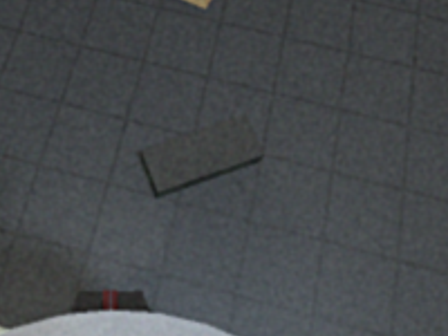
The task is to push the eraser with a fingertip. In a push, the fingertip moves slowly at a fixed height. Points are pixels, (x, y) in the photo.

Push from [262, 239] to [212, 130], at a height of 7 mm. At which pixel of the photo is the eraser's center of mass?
[201, 156]

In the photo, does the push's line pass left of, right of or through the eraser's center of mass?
Right of it

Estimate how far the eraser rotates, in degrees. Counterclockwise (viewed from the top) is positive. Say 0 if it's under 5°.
36
